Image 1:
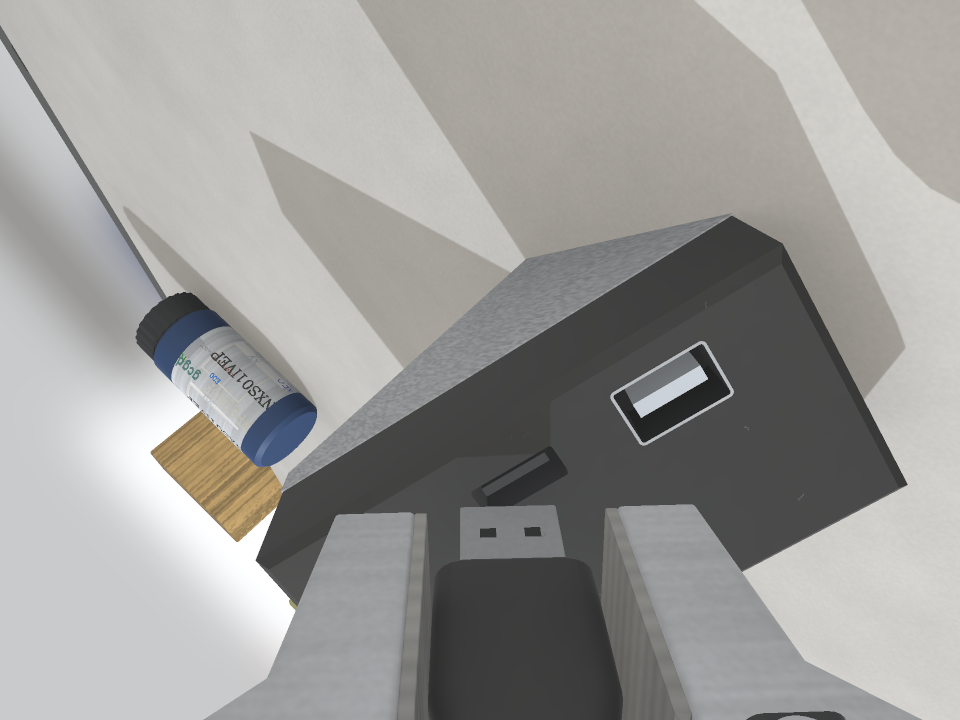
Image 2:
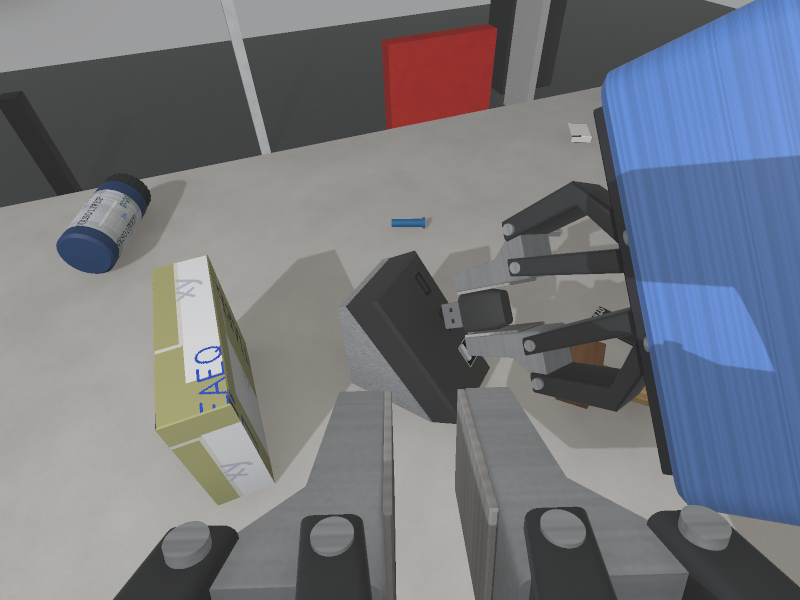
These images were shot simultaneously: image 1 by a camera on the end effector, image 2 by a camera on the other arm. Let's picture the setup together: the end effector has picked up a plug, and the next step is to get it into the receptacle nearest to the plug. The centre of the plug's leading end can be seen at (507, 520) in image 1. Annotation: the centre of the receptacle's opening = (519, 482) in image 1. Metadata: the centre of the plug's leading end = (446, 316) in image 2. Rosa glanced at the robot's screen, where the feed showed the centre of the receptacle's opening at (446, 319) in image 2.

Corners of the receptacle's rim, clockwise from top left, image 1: (469, 492), (550, 445), (569, 472), (489, 519)
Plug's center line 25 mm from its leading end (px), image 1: (522, 671)
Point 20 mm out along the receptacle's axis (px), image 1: (534, 578)
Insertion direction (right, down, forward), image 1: [-0.02, -0.35, 0.94]
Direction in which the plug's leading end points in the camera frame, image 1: [-0.01, -0.39, 0.92]
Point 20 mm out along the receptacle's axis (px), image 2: (479, 314)
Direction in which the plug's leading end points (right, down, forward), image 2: [-0.65, 0.14, 0.75]
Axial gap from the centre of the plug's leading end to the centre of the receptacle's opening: 3.3 mm
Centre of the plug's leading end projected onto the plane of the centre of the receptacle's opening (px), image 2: (441, 316)
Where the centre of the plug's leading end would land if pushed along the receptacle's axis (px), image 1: (506, 506)
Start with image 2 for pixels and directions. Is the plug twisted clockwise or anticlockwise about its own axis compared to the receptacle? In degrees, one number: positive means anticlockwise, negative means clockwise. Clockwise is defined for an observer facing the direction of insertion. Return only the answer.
-32
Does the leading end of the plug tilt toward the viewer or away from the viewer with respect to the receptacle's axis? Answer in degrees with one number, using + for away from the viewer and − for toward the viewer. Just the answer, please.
+3
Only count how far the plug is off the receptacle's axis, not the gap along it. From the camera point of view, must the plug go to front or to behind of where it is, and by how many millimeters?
To behind, 3.5 mm
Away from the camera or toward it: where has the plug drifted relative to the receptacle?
Toward it
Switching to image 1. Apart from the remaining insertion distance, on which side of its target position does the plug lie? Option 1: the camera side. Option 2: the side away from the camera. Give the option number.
2
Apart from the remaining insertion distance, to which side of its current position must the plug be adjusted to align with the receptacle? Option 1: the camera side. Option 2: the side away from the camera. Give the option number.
1
